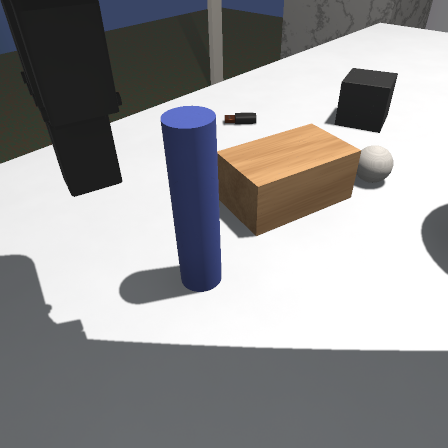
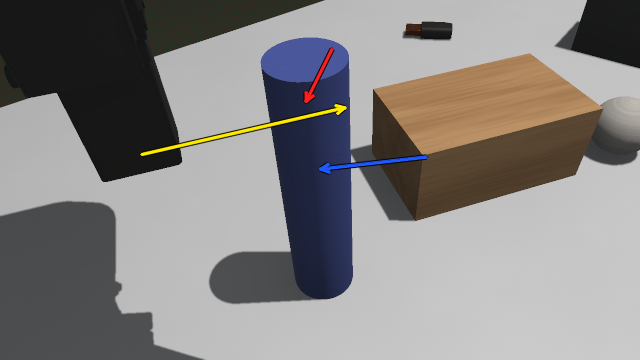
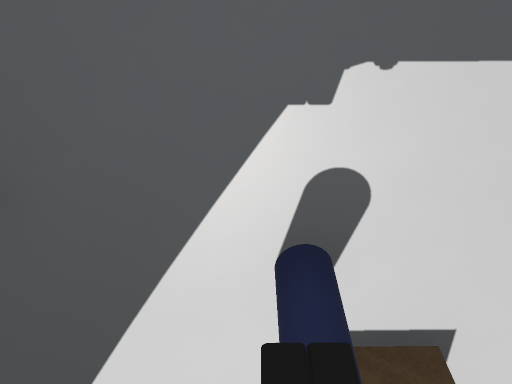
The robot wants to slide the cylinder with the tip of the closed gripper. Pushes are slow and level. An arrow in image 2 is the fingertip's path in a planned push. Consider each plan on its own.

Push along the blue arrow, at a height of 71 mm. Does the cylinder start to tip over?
Yes.

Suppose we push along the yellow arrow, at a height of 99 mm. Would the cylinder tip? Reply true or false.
true
